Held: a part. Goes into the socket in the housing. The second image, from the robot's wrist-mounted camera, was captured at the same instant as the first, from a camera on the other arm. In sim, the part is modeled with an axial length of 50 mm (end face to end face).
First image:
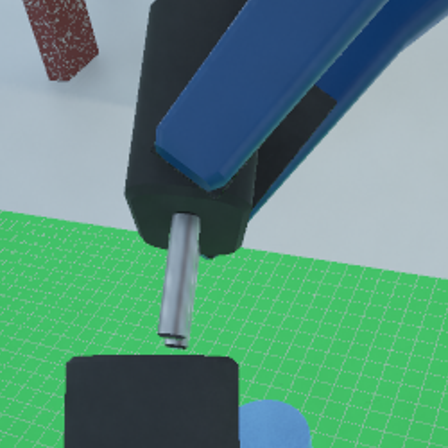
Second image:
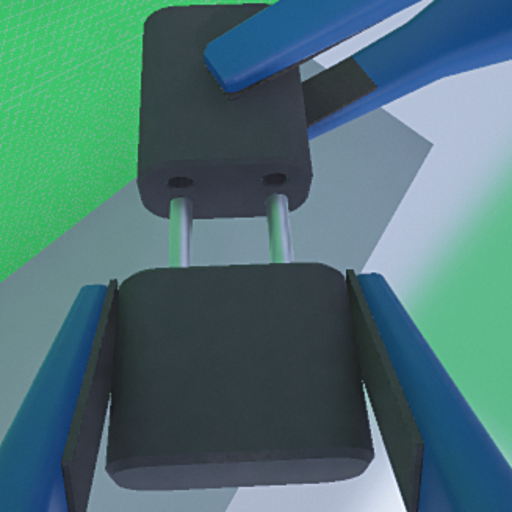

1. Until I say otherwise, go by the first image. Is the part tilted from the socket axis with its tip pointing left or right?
Left

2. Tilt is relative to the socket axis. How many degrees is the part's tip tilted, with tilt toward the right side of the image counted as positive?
-7°

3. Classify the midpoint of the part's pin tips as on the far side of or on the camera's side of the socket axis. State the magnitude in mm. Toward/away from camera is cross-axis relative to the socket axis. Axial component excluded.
0 mm

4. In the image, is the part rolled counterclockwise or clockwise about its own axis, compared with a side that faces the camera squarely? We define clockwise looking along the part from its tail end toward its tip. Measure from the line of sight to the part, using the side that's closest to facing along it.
Clockwise

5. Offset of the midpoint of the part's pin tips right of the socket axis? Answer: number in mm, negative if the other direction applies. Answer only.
-2
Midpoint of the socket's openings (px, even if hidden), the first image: [186, 361]
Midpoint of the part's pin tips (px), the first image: [173, 343]
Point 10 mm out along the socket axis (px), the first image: [186, 299]
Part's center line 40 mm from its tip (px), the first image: [203, 107]
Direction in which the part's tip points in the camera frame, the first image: [-0.12, 0.98, -0.13]
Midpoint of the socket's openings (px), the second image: [227, 182]
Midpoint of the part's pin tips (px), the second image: [228, 199]
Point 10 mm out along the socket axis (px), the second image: [229, 228]
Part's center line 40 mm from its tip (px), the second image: [237, 407]
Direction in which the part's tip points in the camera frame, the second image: [-0.04, -0.77, 0.63]
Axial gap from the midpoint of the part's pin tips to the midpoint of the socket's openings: 3 mm
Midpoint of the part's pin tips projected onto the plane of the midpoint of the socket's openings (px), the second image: [228, 187]
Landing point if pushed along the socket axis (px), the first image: [173, 361]

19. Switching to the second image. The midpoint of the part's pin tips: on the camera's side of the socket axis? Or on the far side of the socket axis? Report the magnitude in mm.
Far side, 2 mm

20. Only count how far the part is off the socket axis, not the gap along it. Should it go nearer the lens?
Yes
